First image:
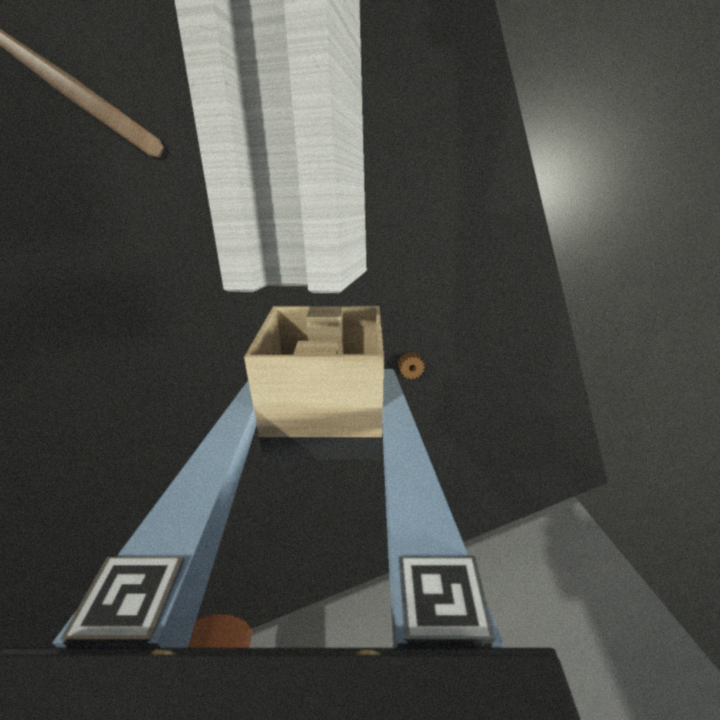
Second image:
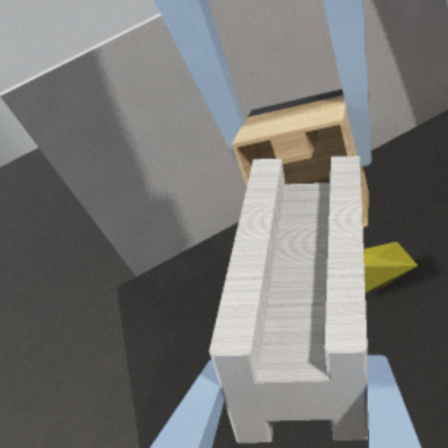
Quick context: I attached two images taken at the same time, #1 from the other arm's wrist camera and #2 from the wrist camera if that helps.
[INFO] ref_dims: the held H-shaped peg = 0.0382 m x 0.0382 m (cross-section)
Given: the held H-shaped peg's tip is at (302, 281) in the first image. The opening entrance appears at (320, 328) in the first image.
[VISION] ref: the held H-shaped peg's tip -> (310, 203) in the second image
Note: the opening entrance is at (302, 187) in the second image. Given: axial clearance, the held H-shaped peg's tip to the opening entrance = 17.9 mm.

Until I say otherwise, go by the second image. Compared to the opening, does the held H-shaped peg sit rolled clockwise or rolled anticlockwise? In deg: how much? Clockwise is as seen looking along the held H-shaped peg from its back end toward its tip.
Clockwise, 11 deg

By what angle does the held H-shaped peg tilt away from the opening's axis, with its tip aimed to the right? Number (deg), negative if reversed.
-5

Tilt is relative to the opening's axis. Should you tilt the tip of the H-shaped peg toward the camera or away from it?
away

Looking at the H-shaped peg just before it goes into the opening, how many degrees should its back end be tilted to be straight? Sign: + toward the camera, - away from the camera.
+6°

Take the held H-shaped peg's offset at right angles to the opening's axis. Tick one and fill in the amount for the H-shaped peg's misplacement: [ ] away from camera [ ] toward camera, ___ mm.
Toward camera, 2.5 mm

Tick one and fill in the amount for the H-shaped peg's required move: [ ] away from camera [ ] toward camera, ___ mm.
Away from camera, 2.5 mm

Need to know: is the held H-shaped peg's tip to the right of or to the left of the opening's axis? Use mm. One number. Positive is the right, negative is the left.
4.8

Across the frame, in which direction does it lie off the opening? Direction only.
right
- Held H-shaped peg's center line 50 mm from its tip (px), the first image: (287, 114)
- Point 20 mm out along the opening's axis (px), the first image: (317, 275)
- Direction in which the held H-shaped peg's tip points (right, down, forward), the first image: [0.03, 0.92, 0.39]
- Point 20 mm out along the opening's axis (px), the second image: (296, 208)
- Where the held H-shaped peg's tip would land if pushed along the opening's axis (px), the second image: (315, 184)
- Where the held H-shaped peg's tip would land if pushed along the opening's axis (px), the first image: (306, 328)
